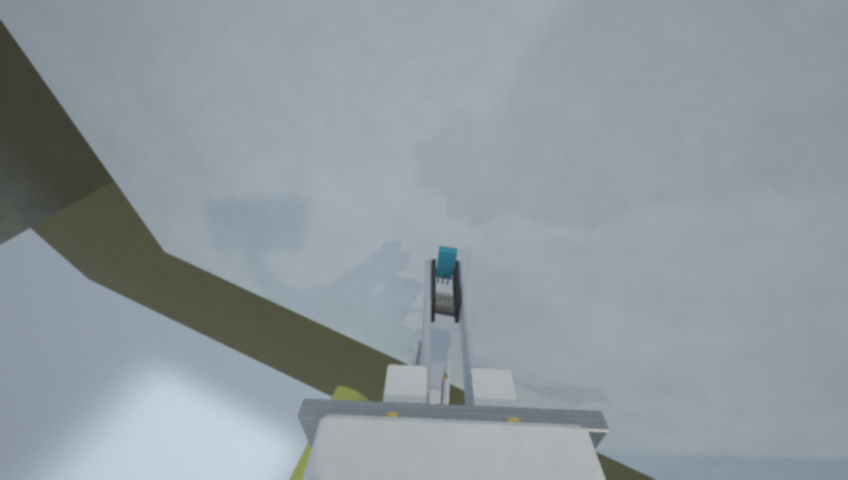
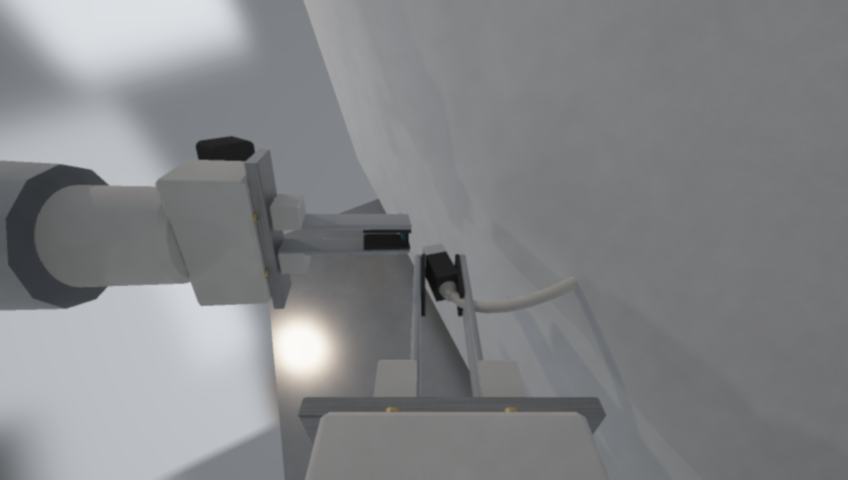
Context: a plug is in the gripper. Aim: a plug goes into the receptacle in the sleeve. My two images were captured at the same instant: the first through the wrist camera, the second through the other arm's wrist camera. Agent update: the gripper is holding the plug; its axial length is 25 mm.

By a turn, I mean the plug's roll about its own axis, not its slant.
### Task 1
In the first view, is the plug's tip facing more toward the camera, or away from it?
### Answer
away
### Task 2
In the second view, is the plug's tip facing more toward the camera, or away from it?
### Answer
toward
